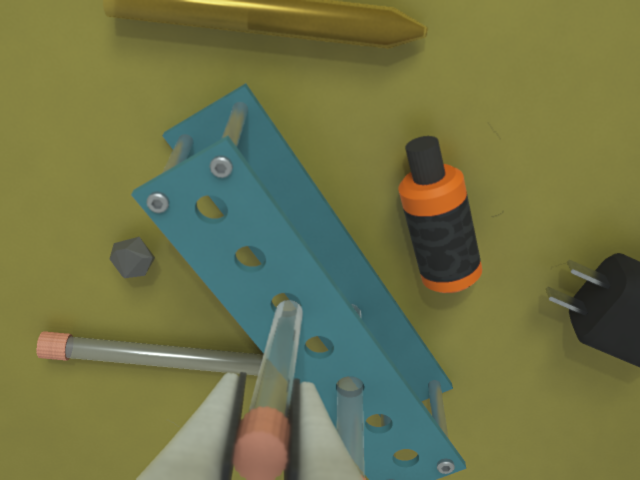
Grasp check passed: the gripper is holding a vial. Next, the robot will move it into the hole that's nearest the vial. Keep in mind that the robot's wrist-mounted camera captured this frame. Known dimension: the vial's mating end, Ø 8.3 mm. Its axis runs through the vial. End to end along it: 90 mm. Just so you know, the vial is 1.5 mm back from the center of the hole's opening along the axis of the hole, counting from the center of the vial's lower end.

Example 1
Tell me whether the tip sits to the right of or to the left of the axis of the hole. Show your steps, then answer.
Tip at (289, 312), hole at (285, 305)
Gap along the axis ≈ 1.5 mm
Pushed straight in, it lands at (289, 309)
Its miss has a component of 4.1 px to the right
Scale that way ≈ 3.28 px/mm
Offset = 4.1 / 3.28 = 1.2 mm
Answer: Right

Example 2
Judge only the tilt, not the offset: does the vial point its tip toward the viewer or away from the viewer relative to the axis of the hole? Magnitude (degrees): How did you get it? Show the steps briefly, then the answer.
Tip at (289, 312)
50 mm back along its center line: (276, 374)
If it were straight, that would be at (274, 437)
The difference has a component of 52.8 px toward the viewer
At about 3.0 px/mm, that's 52.8 / 3.0 = 17.6 mm
Its back end leans asin(17.6 / 50) = 21° that way, so its tip points away from the viewer
Answer: 21 degrees away

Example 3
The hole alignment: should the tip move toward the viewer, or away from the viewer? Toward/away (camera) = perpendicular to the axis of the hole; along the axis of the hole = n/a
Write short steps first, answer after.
Tip at (289, 312), hole at (285, 305)
Gap along the axis ≈ 1.5 mm
Pushed straight in, it lands at (289, 309)
Its miss has a component of 3.8 px away from the viewer
Scale that way ≈ 2.61 px/mm
Offset = 3.8 / 2.61 = 1.5 mm
Answer: Toward
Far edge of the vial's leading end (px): (287, 323)
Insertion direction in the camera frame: [0.04, -0.53, 0.85]
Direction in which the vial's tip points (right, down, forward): [0.02, -0.20, 0.98]
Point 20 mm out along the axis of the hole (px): (280, 348)
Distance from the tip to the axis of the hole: 1.9 mm
